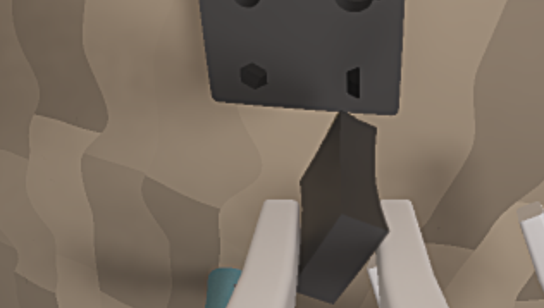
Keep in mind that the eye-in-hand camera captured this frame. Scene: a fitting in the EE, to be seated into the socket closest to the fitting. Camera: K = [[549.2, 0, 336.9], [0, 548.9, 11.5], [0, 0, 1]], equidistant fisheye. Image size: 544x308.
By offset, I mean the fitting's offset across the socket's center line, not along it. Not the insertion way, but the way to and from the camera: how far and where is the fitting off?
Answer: 8.0 mm too far from the camera

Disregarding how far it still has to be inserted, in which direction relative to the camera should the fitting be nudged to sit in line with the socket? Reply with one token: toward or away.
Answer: toward

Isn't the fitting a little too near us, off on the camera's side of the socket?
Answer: No

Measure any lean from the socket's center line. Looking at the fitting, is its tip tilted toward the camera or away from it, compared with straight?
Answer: away

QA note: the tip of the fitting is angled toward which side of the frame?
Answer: Left

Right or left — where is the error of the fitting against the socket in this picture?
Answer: Left

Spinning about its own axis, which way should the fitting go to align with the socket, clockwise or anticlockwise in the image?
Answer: It should go anticlockwise.
